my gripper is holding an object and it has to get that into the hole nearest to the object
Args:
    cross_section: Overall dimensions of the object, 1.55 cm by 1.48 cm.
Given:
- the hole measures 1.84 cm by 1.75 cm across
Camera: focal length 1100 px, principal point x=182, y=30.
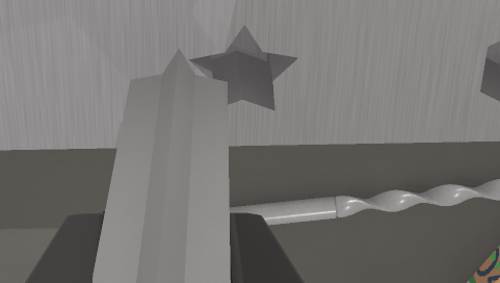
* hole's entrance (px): x=243, y=73
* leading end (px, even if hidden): x=178, y=93
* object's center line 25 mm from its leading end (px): x=172, y=166
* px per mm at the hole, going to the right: 6.0
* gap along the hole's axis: 8 mm
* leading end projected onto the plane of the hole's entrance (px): x=177, y=67
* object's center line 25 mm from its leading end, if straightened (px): x=182, y=195

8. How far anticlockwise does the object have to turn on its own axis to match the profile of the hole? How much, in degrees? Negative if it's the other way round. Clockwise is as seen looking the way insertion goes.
1

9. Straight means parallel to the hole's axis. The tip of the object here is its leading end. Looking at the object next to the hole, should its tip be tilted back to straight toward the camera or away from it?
Its tip should be tilted back toward the camera.

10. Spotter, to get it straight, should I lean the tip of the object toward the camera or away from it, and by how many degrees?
Toward the camera, 11°

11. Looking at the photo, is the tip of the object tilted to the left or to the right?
To the right.

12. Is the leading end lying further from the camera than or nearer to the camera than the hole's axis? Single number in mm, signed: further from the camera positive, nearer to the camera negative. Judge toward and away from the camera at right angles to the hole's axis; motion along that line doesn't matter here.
-2

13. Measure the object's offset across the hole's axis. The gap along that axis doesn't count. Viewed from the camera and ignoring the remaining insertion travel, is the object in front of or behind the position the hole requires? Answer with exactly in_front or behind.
in_front

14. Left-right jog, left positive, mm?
-11 mm

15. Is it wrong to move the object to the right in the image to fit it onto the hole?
No
